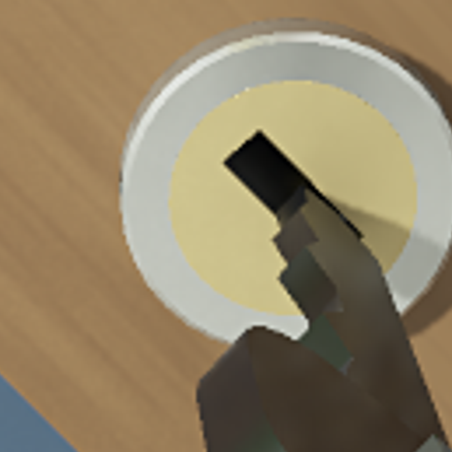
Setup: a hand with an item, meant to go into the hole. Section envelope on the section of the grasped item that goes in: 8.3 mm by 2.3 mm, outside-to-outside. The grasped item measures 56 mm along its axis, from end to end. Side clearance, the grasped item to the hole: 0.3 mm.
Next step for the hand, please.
Swing the item's back end 2° to the left, pivoting on its tip. Twist it 6° clockwise, as seen from its back end. Shift the item 0.9 mm toward the viewer. Then slide it straight in.
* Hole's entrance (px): (293, 198)
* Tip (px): (304, 212)
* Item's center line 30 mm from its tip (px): (373, 419)
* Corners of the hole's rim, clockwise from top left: (221, 161), (259, 128), (363, 235), (325, 268)
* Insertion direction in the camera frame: [-0.01, -0.25, 0.97]
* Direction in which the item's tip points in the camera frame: [-0.05, -0.22, 0.97]
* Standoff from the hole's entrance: 0.2 mm
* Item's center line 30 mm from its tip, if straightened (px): (351, 434)
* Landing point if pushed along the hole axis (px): (304, 211)
